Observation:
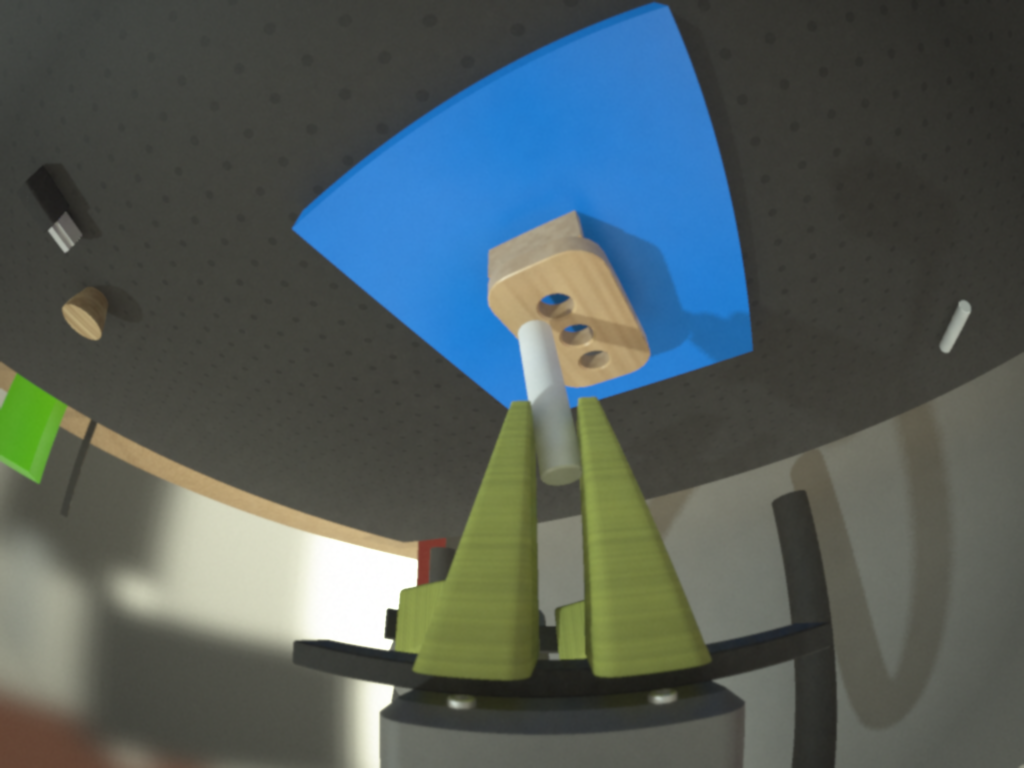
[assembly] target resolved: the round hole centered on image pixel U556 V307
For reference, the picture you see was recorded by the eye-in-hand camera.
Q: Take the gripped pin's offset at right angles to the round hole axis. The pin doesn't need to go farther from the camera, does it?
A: No, it doesn't.
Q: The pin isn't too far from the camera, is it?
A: Yes, it is.
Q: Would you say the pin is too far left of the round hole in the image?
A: Yes
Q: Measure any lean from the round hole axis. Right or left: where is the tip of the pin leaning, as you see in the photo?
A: left
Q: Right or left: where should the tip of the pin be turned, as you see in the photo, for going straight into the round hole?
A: right
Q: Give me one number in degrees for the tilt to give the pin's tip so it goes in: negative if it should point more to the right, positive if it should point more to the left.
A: -6°
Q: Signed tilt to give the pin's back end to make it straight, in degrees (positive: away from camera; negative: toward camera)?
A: +5°
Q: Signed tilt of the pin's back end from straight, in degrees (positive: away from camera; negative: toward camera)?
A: -5°
